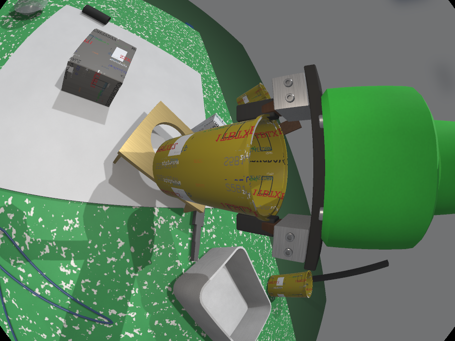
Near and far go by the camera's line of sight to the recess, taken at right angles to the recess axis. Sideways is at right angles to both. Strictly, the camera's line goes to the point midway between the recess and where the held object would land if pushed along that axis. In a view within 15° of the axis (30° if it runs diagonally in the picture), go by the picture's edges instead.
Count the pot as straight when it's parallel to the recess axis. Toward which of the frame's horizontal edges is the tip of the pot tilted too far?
Toward the top edge
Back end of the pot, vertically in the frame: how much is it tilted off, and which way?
16.1°, down
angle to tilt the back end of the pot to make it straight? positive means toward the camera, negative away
-9.4°
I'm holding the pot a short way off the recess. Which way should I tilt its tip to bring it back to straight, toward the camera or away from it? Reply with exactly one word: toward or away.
toward
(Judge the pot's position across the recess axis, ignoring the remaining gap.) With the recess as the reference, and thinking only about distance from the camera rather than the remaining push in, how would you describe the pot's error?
Closer to the camera than the target
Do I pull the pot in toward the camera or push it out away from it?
Push it out away from the camera, 37 mm.
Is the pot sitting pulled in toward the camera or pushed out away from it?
Pulled in toward the camera, 37 mm.
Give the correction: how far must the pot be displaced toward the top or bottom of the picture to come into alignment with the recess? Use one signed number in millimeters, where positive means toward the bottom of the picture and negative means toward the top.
-21 mm
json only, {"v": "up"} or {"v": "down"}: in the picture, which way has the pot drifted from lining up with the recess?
{"v": "down"}
